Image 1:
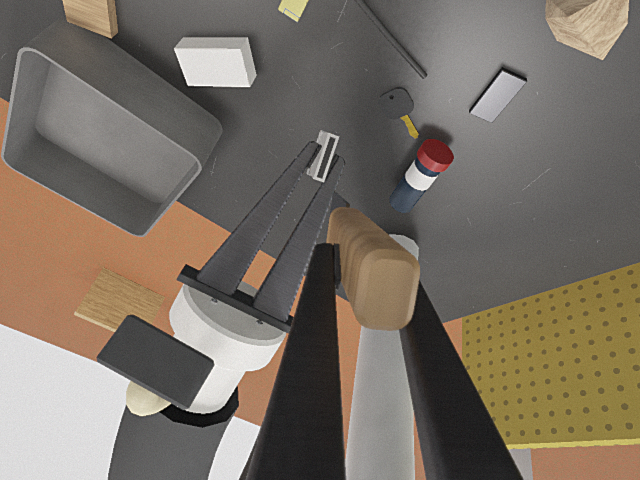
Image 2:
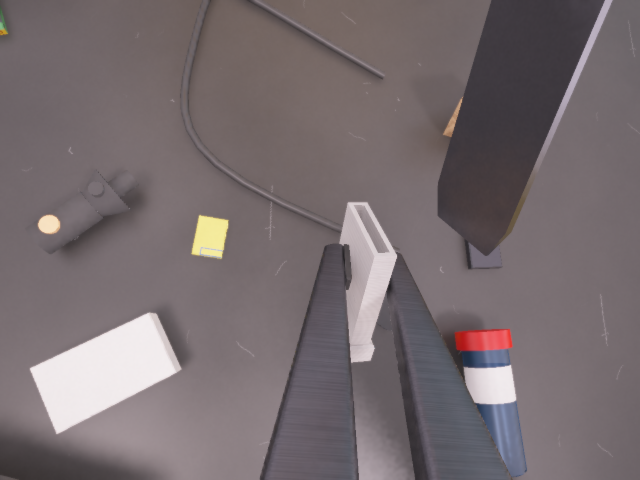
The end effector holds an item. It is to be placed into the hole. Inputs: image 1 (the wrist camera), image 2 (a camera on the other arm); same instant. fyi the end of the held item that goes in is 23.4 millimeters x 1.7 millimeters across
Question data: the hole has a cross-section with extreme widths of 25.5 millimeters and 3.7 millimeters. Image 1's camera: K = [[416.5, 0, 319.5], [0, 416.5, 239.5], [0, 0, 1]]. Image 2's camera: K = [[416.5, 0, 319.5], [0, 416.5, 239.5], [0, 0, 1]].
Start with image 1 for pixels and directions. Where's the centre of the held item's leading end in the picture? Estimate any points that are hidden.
[330, 211]

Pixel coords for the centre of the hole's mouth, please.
[326, 157]

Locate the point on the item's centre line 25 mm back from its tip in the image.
[335, 217]

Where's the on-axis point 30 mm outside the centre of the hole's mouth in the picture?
[331, 161]

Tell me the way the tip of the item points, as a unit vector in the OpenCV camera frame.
[-0.07, -0.20, 0.98]

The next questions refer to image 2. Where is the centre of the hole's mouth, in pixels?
[370, 227]

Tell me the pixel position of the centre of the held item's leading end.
[461, 234]

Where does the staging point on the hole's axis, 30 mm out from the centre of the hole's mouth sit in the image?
[393, 135]

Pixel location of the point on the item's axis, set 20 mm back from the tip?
[488, 157]

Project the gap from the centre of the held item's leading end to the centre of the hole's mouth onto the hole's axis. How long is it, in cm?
1.71 cm

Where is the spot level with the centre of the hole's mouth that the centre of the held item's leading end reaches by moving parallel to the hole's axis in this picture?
[439, 286]

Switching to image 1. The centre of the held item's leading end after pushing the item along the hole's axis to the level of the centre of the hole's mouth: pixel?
[327, 206]

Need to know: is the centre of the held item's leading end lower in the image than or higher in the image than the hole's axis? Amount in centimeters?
2.95 cm lower

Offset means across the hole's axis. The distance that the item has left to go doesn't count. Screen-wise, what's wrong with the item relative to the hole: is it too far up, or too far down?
It's too far down on the screen.

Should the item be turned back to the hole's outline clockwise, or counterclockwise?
clockwise

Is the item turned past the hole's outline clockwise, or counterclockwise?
counterclockwise

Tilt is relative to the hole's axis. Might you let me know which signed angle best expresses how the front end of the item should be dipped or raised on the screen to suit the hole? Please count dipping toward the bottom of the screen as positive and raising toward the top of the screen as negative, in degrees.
-3°

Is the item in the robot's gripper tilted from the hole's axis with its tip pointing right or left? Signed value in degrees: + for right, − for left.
1

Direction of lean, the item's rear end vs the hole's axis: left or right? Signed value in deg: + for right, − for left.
-1

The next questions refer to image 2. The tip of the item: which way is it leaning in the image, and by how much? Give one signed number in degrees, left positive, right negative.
-2°

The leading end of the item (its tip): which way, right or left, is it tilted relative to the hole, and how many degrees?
Right, 2°
